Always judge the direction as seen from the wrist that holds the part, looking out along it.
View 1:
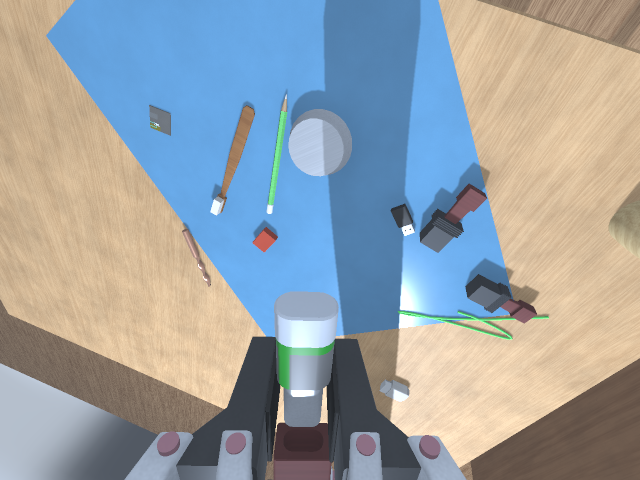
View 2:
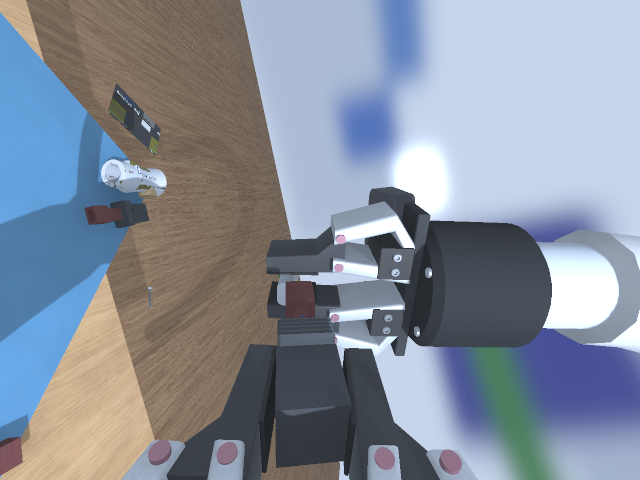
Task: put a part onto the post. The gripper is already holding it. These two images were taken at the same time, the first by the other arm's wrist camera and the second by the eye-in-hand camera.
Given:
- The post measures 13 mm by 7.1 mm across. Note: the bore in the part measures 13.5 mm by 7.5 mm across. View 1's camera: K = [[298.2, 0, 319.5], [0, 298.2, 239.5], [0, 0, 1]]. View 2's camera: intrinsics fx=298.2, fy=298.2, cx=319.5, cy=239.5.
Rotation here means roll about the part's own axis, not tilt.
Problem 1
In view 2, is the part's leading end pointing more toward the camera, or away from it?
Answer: Away
